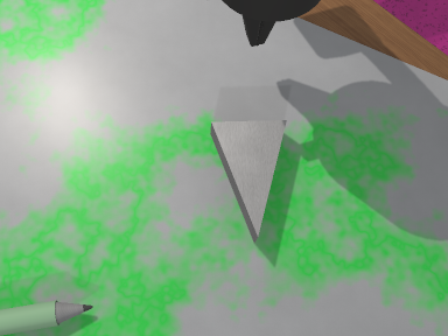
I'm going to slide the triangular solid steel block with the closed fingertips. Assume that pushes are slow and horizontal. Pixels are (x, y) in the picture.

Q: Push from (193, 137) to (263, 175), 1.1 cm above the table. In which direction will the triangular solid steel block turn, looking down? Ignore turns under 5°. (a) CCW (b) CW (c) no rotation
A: c
